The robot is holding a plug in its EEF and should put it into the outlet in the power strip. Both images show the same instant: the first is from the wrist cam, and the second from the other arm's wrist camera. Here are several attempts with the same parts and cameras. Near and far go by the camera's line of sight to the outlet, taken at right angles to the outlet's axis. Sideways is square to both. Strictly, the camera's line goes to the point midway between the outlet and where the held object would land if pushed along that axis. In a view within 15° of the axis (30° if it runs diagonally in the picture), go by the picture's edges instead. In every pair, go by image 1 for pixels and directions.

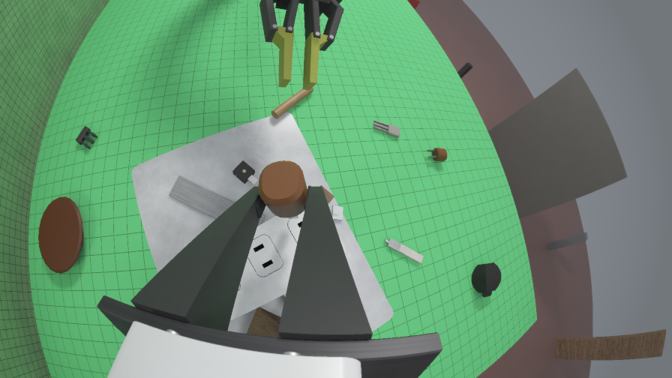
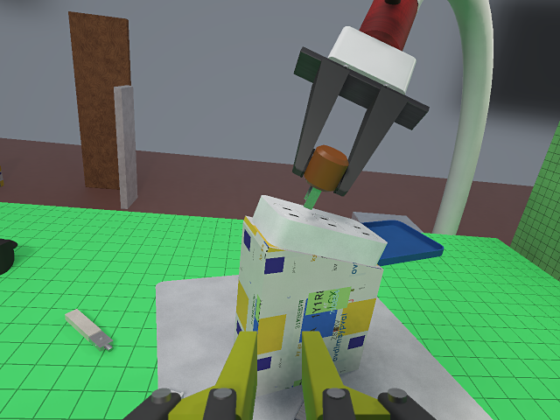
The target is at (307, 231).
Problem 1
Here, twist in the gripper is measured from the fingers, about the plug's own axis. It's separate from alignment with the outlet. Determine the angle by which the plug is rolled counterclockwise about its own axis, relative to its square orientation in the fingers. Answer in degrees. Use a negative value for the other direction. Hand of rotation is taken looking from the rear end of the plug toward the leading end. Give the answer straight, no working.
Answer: +5.8
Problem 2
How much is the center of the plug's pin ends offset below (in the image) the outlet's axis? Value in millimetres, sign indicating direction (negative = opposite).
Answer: -14.2
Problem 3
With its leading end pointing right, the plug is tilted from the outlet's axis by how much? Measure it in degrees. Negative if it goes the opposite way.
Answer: +3.1
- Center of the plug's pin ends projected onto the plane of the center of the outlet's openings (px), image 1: (295, 210)

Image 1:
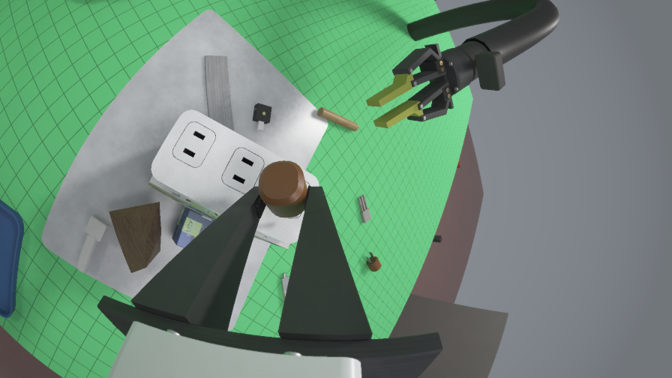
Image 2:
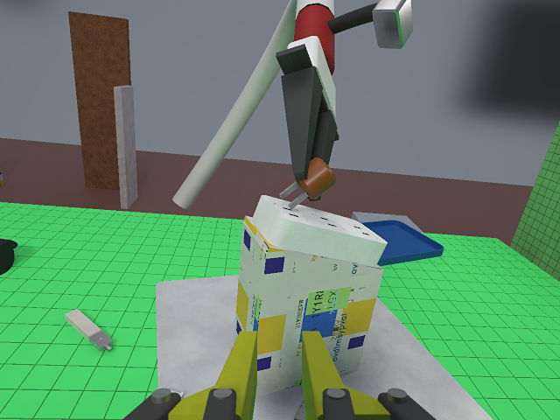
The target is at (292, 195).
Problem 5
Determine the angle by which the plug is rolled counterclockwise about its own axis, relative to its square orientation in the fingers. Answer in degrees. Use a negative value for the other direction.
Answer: +4.5
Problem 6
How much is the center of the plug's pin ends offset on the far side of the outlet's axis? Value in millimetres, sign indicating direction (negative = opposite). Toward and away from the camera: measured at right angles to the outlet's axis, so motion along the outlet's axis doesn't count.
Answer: -3.1
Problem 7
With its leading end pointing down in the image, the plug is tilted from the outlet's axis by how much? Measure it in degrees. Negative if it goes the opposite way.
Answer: +22.6
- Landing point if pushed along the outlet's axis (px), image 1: (291, 208)

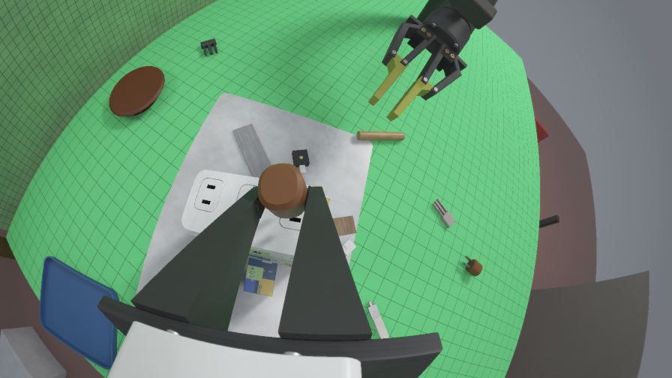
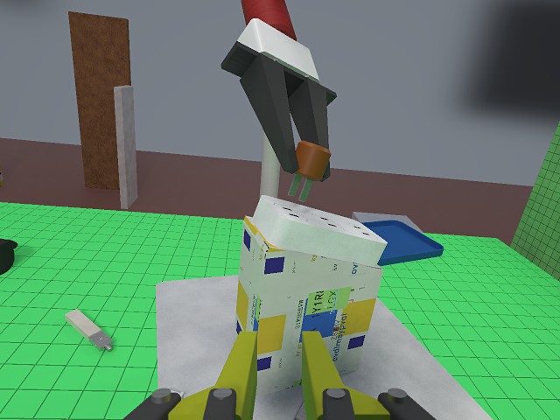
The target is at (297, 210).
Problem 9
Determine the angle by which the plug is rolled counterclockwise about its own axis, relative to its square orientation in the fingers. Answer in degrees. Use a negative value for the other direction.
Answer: +3.9
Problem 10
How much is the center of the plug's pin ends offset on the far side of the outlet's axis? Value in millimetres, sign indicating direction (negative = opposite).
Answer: 0.0
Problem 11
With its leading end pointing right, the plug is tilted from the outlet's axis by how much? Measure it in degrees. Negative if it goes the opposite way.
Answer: +2.9
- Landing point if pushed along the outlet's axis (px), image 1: (297, 210)
